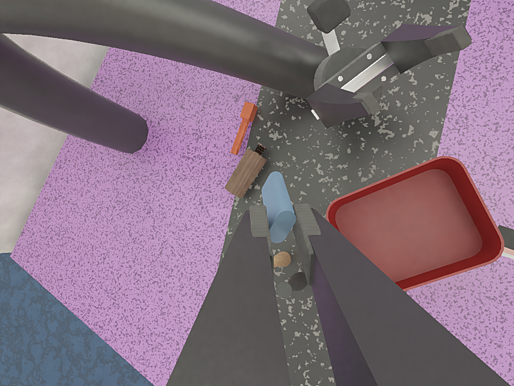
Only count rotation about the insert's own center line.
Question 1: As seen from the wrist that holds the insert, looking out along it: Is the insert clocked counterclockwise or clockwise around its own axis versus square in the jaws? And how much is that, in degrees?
Clockwise, 29°
